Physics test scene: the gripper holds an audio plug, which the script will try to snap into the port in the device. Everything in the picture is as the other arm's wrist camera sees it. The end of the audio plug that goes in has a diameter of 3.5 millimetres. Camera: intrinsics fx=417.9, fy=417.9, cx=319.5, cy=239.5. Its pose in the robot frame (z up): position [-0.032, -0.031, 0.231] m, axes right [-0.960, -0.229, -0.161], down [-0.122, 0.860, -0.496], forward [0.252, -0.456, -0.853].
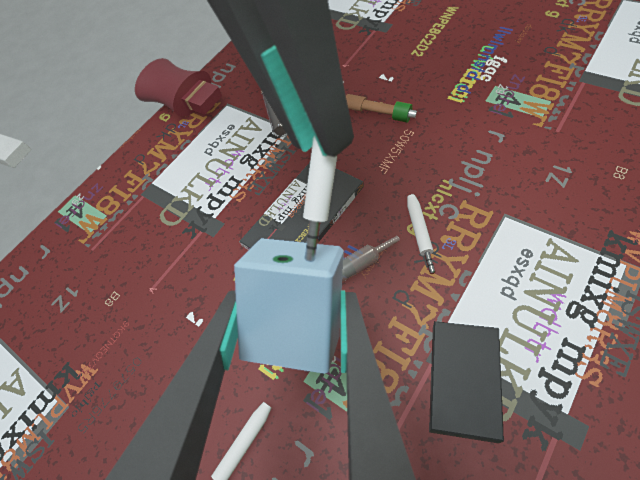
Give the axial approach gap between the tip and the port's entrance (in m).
0.0004 m

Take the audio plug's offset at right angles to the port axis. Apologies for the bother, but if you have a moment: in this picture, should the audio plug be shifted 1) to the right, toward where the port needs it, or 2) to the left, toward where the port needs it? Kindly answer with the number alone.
2

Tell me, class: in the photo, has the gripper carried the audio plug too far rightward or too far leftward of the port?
It has carried it too far rightward.

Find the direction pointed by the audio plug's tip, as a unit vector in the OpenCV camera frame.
[-0.14, 0.96, 0.23]

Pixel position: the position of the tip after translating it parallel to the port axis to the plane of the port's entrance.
(309, 261)

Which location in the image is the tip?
(309, 260)

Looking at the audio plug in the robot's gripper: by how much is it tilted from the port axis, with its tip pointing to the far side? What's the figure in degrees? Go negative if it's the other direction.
-7

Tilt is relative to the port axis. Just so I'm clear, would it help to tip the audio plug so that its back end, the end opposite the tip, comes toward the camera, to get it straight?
Yes

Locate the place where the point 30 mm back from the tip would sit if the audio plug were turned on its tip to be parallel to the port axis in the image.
(311, 168)

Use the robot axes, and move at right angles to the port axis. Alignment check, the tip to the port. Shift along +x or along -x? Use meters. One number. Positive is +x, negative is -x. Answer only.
0.0088

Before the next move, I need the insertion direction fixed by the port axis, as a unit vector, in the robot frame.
[0.00, 0.65, -0.76]

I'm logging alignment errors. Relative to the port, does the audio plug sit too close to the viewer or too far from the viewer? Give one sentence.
It sits too close to the viewer.

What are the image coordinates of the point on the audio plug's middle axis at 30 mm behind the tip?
(322, 167)

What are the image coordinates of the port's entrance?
(282, 259)

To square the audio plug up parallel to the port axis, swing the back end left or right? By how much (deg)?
left, 7°

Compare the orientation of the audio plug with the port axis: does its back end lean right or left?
right
